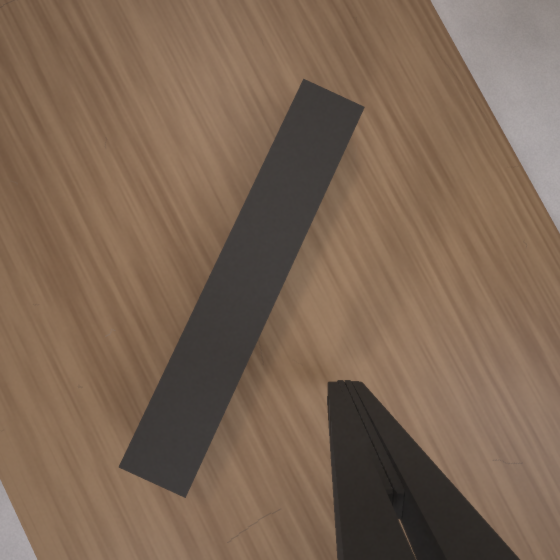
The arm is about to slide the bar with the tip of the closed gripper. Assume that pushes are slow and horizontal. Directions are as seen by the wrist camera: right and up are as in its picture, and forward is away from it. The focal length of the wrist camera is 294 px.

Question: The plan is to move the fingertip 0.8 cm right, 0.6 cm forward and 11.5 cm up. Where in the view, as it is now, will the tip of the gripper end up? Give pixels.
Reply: (361, 76)

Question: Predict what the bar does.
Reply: It slides along with almost no turn.
